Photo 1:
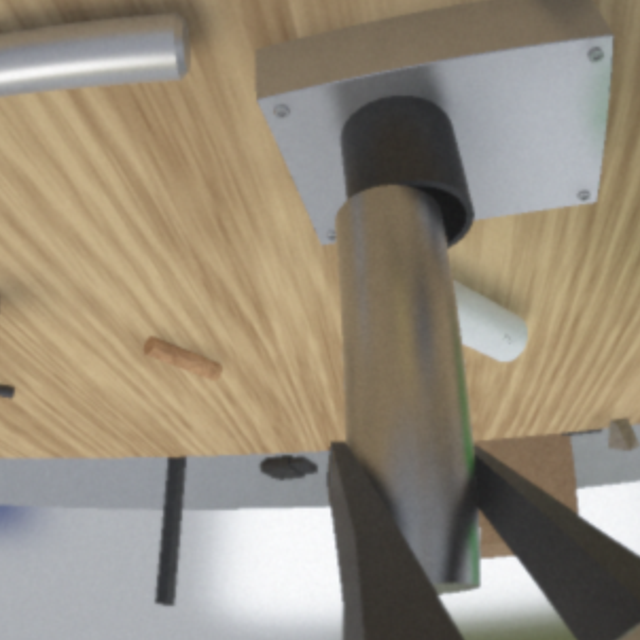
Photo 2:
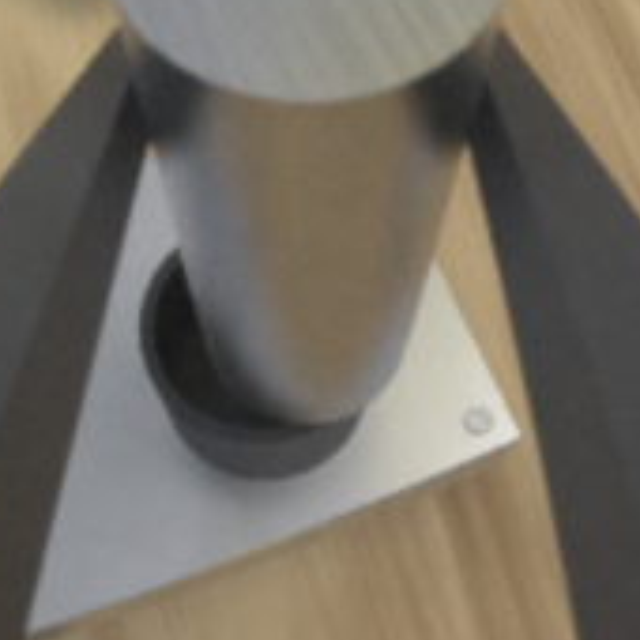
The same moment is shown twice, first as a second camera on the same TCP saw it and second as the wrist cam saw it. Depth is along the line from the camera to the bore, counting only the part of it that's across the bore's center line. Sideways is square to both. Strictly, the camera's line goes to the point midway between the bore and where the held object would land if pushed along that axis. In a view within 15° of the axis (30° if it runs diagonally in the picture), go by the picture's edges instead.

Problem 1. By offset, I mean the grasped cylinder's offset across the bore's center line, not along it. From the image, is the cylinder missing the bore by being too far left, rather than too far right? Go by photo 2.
No

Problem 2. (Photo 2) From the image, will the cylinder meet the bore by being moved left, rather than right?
Yes

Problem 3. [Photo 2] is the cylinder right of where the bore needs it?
yes
